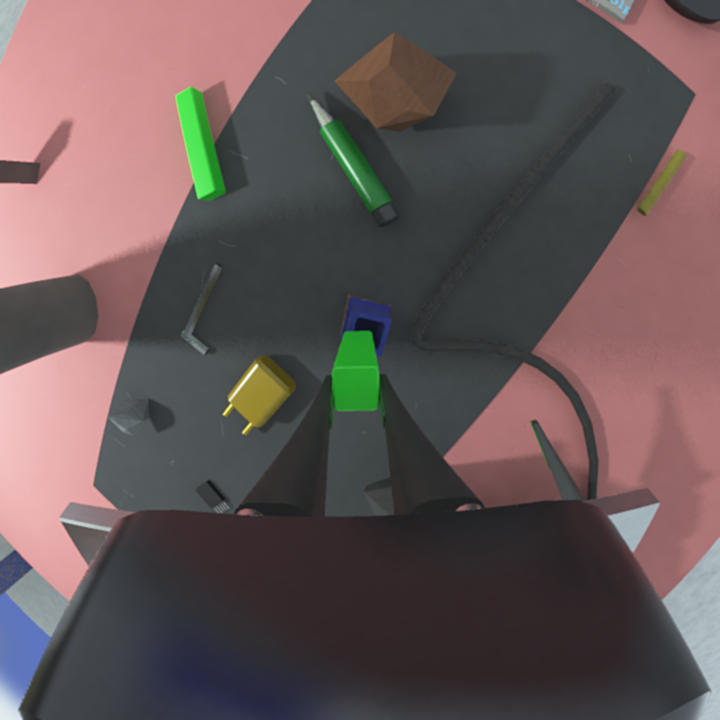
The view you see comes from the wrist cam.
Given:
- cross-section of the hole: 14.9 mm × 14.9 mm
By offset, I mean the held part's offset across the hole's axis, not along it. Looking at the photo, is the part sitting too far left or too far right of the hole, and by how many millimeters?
Too far left, 5.6 mm
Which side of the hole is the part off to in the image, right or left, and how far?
Left, 5.6 mm
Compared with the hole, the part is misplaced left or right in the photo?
Left
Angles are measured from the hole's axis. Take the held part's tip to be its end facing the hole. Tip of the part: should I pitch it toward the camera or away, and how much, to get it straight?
Toward, 7°
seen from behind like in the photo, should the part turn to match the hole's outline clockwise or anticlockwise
clockwise
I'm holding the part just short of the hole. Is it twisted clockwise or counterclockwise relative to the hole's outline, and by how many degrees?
Counterclockwise, 15 degrees.
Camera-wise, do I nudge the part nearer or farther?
nearer
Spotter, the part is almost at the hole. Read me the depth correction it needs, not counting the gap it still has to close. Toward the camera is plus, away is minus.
+4.8 mm
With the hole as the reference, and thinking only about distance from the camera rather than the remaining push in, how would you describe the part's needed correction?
Closer to the camera
